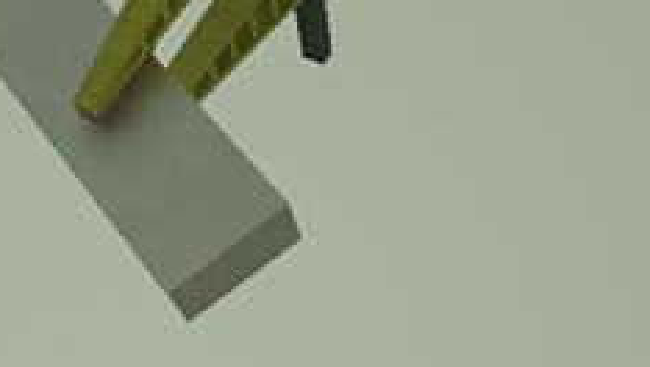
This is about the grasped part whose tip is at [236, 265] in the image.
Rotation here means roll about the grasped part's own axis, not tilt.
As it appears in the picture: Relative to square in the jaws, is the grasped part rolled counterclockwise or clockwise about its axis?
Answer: Counterclockwise
